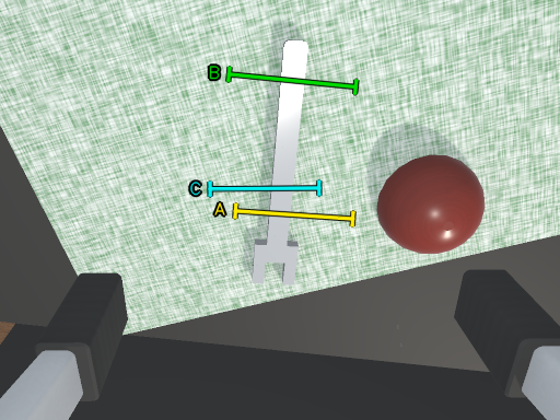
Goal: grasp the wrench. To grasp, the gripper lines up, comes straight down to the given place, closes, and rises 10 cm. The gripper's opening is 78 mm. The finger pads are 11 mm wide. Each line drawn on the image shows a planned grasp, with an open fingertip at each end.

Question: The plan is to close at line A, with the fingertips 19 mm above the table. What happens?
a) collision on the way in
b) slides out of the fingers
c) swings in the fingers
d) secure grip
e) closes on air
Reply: e
